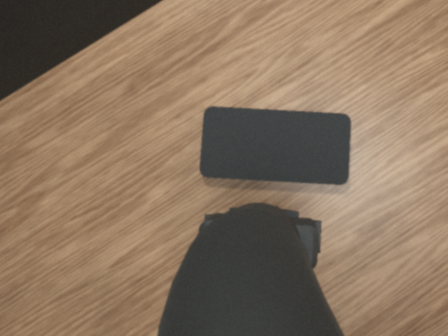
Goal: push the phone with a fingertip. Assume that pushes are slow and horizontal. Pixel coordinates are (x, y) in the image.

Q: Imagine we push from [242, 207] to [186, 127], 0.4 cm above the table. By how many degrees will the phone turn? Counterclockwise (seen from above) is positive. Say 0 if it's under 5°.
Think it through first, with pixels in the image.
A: In the image, it goes mostly up.
The center of mass is at [275, 145].
The push's line passes left of the center of mass.
Pushing up, left of the center of mass, turns it clockwise.
Answer: -26
